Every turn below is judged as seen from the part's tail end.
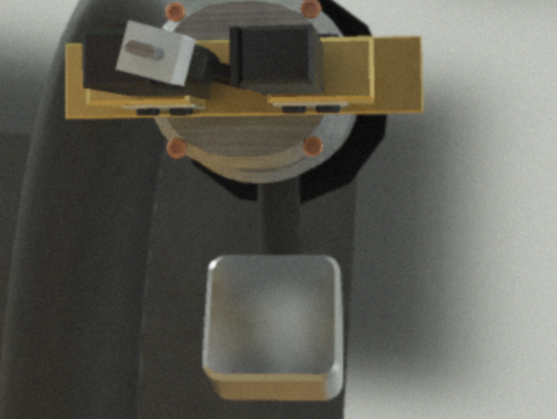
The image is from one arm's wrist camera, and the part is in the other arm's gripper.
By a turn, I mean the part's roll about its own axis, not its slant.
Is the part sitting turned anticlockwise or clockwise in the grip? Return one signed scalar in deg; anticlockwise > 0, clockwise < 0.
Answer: +16
